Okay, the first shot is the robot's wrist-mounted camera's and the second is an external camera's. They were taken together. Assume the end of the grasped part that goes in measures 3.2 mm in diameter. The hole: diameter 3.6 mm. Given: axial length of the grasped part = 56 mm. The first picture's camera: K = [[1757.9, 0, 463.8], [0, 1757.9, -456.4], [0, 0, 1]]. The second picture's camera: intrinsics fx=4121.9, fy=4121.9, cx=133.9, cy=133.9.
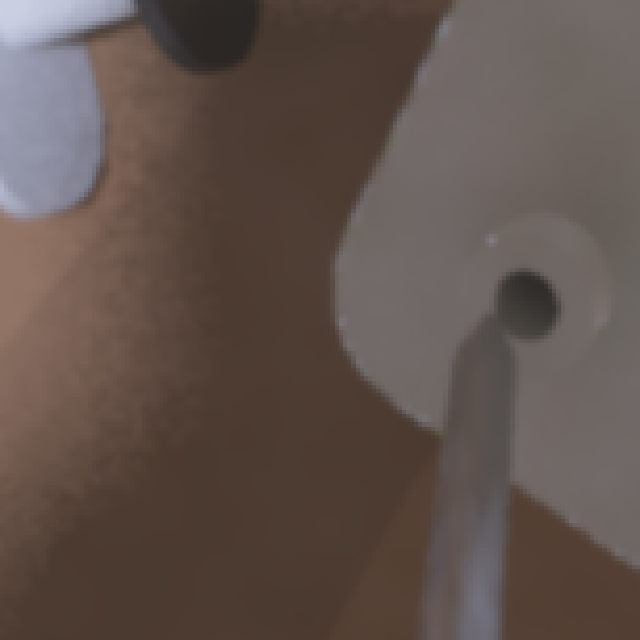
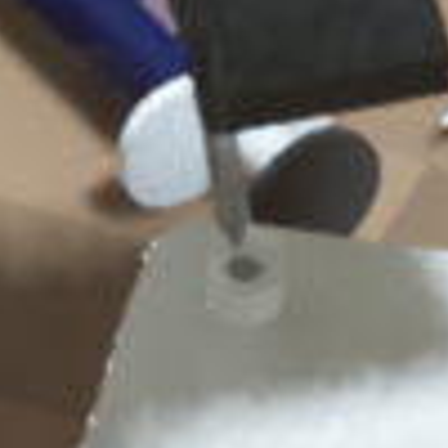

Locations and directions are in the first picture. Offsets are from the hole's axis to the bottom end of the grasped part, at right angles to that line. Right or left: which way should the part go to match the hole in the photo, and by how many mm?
Right, 1.6 mm
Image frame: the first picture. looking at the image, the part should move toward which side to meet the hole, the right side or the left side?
the right side
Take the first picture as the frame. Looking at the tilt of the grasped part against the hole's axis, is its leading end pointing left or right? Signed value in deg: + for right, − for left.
-14
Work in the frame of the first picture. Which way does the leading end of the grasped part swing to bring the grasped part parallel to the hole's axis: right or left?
right
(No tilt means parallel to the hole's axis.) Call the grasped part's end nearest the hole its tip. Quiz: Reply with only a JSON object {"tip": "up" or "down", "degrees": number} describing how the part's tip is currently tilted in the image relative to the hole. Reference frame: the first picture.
{"tip": "up", "degrees": 9}
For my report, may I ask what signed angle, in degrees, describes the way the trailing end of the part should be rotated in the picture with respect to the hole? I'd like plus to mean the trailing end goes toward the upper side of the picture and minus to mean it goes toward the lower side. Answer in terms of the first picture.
+9°
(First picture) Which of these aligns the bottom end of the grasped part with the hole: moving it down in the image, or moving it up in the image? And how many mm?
up, 0.3 mm
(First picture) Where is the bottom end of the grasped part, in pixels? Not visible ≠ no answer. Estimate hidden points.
[489, 316]
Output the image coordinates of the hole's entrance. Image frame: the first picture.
[526, 305]
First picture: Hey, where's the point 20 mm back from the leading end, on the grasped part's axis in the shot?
[466, 562]
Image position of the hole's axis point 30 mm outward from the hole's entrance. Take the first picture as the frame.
[300, 568]
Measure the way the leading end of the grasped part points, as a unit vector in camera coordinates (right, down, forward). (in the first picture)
[0.06, -0.07, 1.00]
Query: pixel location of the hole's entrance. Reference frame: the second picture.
[244, 268]
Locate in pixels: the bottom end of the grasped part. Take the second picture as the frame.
[237, 247]
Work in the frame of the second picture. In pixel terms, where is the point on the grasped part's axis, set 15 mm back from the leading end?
[223, 157]
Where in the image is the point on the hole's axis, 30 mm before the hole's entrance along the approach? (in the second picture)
[247, 15]
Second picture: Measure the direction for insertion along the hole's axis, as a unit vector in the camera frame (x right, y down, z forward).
[0.01, 0.78, 0.63]
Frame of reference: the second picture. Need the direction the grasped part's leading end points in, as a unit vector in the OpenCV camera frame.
[0.11, 0.57, 0.81]
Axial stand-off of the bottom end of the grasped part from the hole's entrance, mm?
1.3 mm
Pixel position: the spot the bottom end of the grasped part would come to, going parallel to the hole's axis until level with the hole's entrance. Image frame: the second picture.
[237, 258]
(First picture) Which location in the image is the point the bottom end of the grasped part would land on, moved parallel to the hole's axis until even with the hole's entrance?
[496, 308]
